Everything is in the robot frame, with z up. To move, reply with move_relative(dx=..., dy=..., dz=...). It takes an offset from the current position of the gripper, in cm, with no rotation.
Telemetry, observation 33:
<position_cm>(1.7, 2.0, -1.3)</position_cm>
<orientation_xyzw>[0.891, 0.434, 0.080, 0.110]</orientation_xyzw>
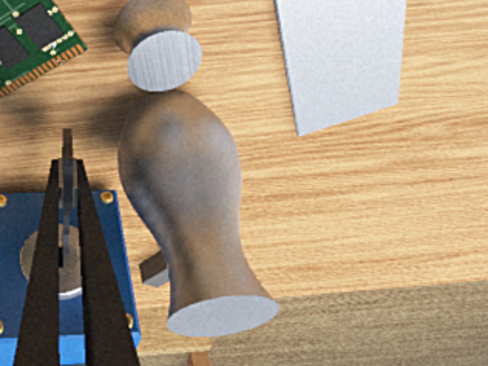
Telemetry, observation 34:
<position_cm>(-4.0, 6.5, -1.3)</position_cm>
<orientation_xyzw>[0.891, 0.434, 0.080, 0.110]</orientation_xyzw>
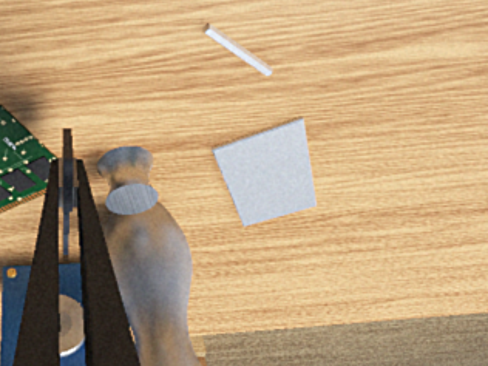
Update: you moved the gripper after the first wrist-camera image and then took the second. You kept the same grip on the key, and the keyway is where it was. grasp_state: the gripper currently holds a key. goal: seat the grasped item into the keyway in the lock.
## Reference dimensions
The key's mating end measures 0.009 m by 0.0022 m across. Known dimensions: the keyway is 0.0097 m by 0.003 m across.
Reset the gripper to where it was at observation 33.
move_relative(dx=5.7, dy=-4.5, dz=0.0)
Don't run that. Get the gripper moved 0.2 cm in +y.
move_relative(dx=0.0, dy=0.2, dz=0.0)
